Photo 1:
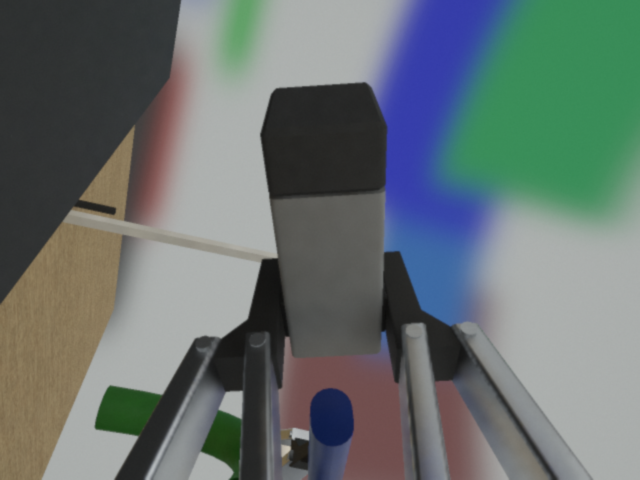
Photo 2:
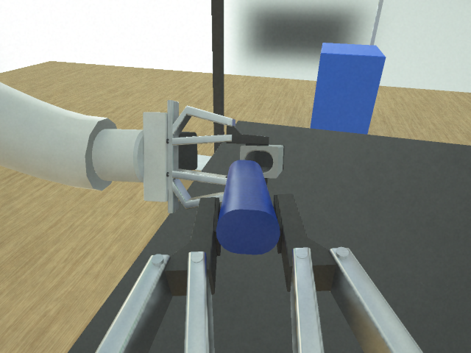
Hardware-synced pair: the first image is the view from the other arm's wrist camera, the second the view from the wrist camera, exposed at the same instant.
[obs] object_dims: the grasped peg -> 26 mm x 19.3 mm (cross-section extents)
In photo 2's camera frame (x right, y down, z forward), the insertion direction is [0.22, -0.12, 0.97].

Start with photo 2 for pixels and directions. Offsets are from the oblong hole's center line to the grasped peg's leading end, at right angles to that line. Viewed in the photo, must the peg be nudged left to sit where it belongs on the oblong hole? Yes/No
No
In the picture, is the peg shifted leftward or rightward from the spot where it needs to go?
It's shifted leftward.
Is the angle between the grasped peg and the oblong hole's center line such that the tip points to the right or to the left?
Left
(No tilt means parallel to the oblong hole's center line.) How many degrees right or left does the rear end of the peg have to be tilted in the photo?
12° left.
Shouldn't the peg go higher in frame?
Yes
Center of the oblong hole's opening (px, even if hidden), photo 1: (334, 316)
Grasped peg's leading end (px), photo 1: (331, 415)
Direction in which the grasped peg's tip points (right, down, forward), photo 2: [0.02, -0.21, 0.98]
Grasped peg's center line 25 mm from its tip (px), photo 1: (329, 436)
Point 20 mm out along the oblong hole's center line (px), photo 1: (336, 352)
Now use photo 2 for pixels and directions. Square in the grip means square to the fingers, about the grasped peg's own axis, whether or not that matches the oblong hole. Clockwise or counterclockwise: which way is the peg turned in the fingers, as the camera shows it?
clockwise
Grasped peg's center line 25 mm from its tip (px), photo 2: (245, 179)
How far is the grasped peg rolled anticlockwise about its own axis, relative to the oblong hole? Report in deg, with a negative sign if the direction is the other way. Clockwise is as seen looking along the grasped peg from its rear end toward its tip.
-3
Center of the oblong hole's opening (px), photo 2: (258, 161)
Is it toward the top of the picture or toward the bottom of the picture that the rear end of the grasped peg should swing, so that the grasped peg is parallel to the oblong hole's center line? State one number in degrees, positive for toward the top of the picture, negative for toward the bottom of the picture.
5
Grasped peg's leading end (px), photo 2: (245, 172)
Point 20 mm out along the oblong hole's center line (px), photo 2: (255, 163)
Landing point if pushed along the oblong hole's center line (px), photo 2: (257, 165)
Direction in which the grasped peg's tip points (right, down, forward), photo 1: [0.03, -0.69, -0.72]
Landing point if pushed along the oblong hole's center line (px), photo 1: (324, 319)
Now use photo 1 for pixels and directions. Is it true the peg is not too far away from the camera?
Yes
